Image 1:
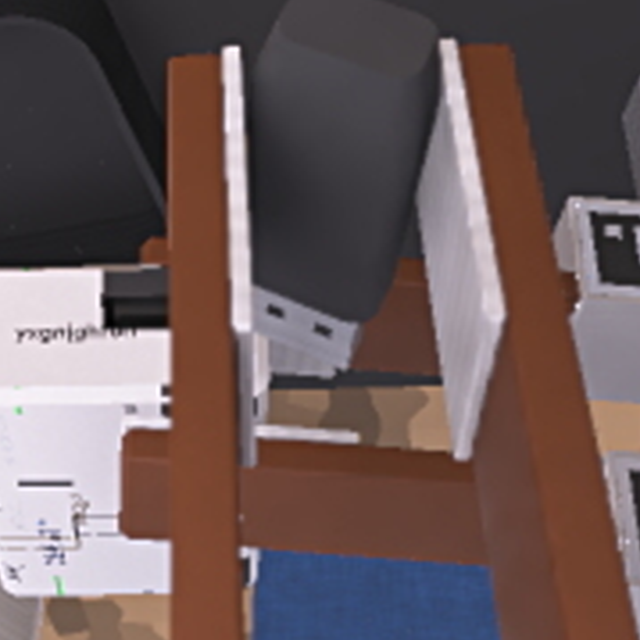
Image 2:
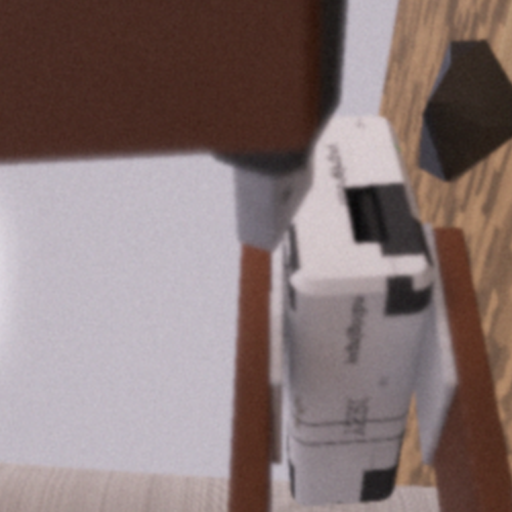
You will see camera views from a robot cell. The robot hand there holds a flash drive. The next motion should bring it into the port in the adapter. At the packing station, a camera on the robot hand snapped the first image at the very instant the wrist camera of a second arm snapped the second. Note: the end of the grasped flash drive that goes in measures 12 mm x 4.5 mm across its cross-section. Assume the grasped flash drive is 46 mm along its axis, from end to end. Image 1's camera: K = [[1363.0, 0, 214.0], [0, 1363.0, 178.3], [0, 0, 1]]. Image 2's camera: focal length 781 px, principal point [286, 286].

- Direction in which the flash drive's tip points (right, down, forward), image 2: [-0.01, 0.65, 0.76]
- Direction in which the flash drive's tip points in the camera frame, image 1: [-0.05, 0.64, 0.77]
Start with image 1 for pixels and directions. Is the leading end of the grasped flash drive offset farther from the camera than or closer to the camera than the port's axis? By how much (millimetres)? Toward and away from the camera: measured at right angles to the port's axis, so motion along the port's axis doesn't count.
Closer, 13 mm
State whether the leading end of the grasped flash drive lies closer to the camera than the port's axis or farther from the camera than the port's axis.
Closer
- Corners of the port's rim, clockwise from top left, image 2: [342, 186], [376, 184], [390, 242], [353, 244]
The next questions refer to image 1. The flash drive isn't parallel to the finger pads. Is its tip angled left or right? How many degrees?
Left, 5°
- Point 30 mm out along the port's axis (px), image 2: [383, 15]
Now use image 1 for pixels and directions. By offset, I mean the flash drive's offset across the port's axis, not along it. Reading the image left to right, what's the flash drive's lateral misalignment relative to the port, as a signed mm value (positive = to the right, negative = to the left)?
+17 mm
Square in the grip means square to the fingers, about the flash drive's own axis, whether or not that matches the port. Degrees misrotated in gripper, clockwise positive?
+26°
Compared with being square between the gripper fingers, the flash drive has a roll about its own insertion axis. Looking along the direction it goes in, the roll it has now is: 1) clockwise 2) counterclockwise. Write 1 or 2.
1
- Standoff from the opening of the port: 16 mm
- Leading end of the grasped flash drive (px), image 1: [301, 334]
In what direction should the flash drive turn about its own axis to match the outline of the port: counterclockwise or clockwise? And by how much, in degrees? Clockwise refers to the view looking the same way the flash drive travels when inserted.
Counterclockwise, 26°
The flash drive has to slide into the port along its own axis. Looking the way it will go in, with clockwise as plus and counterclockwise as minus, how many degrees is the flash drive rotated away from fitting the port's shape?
+26°
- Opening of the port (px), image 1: [153, 312]
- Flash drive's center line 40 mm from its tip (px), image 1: [348, 77]
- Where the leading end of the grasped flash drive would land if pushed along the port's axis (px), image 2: [278, 305]
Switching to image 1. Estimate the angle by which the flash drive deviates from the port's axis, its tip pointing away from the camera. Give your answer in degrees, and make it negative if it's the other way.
-1
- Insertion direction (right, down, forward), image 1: [0.00, 0.63, 0.78]
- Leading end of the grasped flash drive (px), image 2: [276, 212]
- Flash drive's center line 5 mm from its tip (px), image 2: [276, 178]
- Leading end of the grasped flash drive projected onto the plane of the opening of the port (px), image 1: [295, 407]
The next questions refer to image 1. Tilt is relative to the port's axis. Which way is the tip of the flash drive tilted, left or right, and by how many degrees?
Left, 3 degrees
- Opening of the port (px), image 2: [365, 213]
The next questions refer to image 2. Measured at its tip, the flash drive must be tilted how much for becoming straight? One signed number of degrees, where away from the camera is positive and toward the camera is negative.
-3°
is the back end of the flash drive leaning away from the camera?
no
